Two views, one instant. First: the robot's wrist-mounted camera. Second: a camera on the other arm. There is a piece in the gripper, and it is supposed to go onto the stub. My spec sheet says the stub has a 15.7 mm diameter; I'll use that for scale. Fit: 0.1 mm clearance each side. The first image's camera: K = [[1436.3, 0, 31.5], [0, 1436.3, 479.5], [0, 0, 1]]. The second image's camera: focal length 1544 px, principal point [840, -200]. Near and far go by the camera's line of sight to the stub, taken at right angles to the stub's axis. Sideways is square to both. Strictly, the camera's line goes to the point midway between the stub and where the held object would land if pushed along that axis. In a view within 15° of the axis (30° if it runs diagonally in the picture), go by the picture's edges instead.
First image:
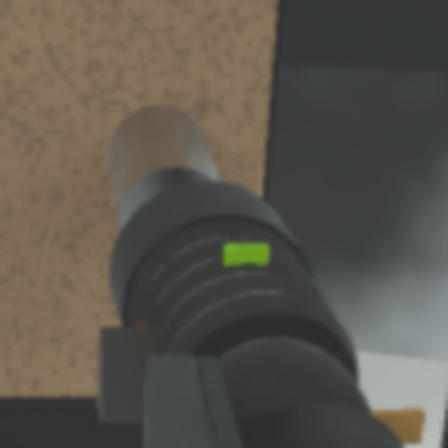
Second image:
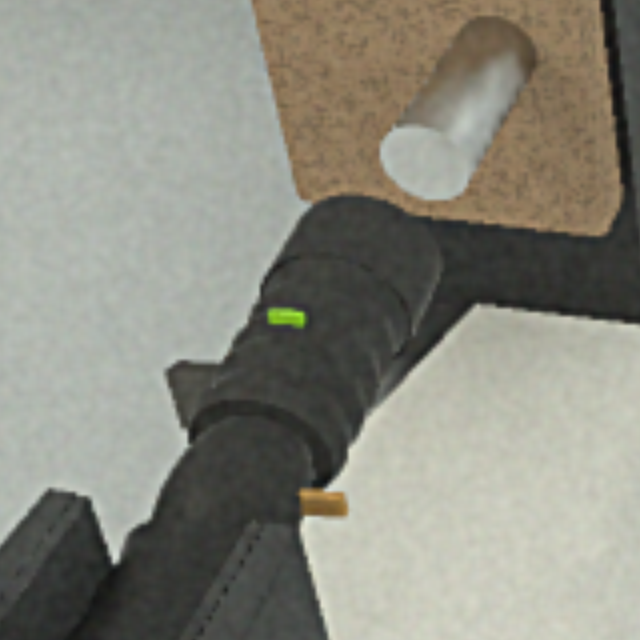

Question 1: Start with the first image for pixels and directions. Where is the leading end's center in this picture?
[199, 268]
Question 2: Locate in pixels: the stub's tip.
[174, 222]
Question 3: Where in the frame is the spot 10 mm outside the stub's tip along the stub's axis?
[181, 247]
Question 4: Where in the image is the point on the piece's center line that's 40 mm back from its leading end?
[269, 412]
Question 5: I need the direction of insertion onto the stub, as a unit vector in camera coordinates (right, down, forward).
[0.00, -0.50, 0.87]
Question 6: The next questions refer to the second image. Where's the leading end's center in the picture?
[369, 251]
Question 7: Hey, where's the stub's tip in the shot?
[424, 163]
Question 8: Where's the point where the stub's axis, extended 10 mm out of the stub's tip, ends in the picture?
[398, 204]
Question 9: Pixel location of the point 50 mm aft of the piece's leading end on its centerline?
[215, 537]
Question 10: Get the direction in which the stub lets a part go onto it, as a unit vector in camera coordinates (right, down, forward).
[0.18, -0.45, 0.87]
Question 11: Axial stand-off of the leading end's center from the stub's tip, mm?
22.2 mm
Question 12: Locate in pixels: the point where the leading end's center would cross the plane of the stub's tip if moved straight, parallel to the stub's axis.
[429, 156]
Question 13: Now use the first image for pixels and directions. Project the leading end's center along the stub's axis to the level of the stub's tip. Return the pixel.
[183, 209]
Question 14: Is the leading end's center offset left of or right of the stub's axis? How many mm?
right, 1.6 mm
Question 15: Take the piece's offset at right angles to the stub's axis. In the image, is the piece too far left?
No
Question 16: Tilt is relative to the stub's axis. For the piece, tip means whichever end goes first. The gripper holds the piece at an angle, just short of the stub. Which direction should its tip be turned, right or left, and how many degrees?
Right, 4 degrees
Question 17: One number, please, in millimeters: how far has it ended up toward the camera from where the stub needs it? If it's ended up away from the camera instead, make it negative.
+1.4 mm
